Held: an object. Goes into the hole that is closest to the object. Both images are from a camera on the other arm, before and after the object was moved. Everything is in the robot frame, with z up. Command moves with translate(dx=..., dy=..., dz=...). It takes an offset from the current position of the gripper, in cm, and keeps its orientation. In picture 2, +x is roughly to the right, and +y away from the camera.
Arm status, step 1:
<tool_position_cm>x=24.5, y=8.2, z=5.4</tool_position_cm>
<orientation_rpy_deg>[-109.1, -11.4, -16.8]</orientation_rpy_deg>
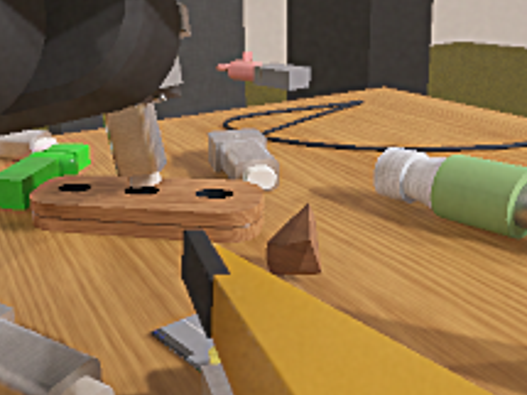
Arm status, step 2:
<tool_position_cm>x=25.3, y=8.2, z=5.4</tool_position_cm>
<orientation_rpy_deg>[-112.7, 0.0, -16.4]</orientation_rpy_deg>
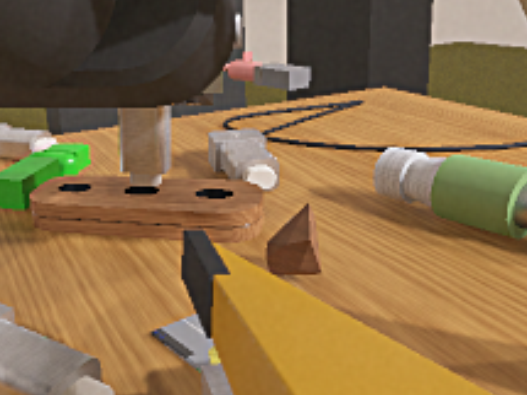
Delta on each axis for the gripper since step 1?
x=0.8, y=0.0, z=0.0
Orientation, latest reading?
[-112.7, 0.0, -16.4]
